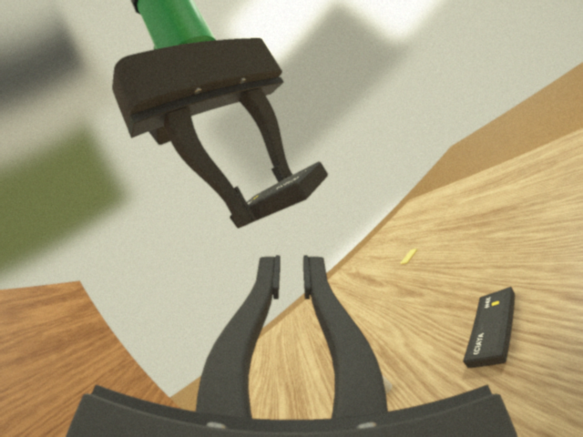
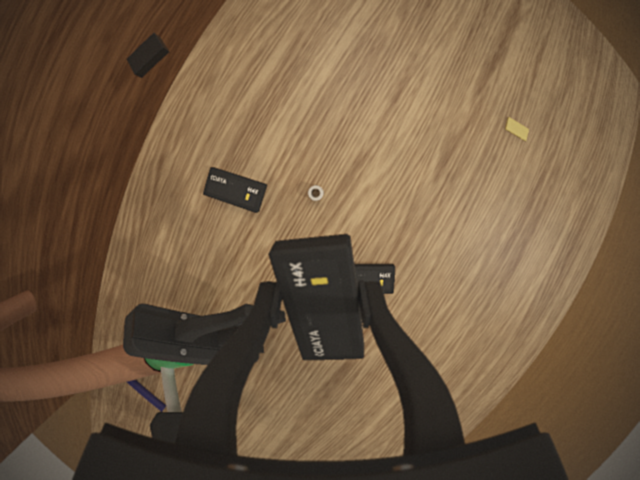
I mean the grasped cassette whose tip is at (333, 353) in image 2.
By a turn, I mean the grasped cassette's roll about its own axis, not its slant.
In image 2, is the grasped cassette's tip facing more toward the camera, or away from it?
away
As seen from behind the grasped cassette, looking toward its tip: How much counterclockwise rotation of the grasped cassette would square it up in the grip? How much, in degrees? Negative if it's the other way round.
7
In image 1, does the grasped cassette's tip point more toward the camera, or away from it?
toward
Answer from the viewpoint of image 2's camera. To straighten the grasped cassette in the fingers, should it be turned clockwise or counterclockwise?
counterclockwise
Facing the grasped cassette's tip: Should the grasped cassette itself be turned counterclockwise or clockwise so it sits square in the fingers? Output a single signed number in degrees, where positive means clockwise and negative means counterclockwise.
7
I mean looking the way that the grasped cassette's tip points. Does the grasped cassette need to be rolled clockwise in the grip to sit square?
no
